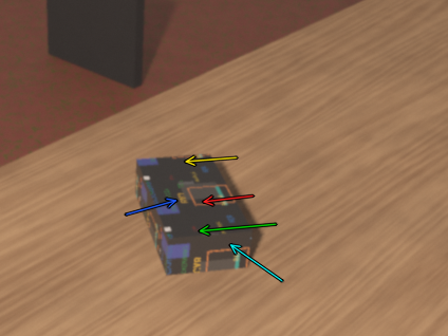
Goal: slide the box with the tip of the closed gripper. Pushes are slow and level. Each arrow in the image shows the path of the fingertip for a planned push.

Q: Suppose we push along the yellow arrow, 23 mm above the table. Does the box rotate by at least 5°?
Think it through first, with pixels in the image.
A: The push goes from [236, 157] to [186, 161].
In the image, it goes mostly left.
The center of mass is at [189, 210]. Projected to the push's height, it's at [190, 199].
The push's line passes above the center of mass.
Pushing left, above the center of mass, turns it counterclockwise.
Answer: Yes
